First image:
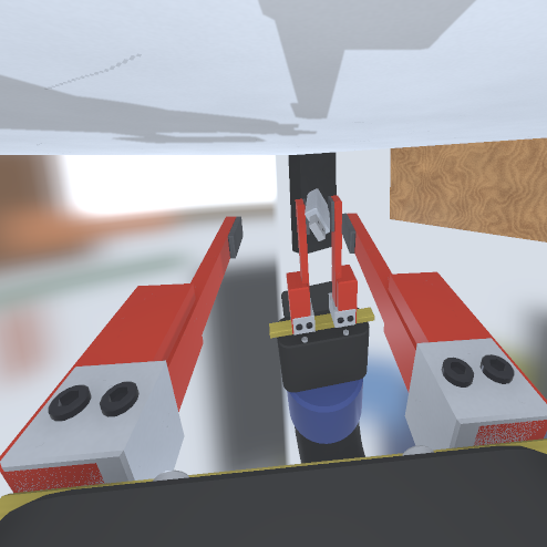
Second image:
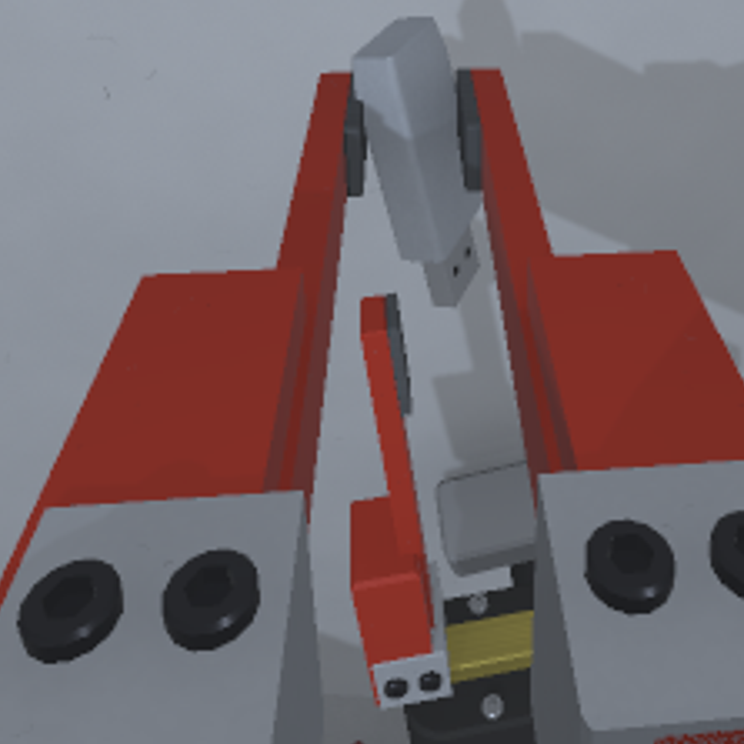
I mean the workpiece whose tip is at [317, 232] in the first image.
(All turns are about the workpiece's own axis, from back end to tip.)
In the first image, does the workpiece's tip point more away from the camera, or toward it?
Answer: toward
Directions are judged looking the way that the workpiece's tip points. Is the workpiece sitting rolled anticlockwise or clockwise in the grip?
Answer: clockwise
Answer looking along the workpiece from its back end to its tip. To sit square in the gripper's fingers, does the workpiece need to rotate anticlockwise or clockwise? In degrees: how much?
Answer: anticlockwise, 27°
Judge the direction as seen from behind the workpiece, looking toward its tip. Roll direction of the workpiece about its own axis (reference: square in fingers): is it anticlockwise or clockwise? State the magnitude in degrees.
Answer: clockwise, 27°
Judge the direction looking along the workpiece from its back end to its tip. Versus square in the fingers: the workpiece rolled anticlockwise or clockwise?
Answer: clockwise
